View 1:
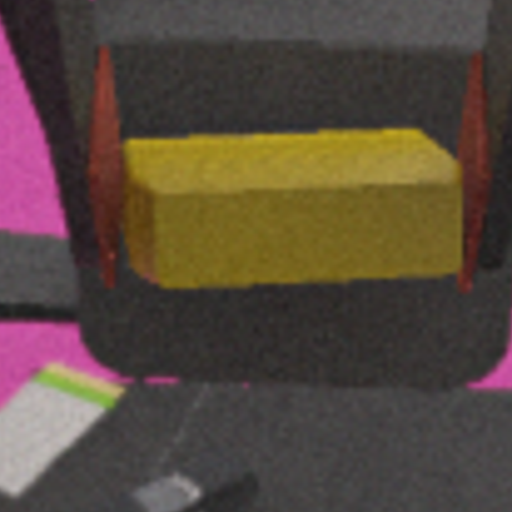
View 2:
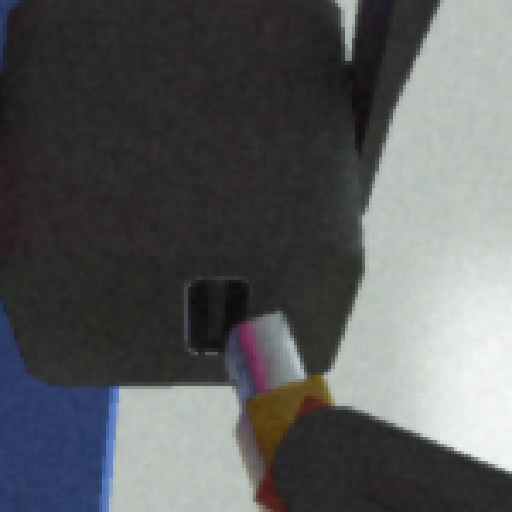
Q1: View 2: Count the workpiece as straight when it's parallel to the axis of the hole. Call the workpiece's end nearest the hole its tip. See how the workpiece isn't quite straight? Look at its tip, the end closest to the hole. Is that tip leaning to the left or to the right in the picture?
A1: Left

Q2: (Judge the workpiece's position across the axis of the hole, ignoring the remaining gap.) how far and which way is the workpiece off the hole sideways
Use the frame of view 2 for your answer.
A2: 3.7 mm right

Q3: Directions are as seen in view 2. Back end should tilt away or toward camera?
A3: toward
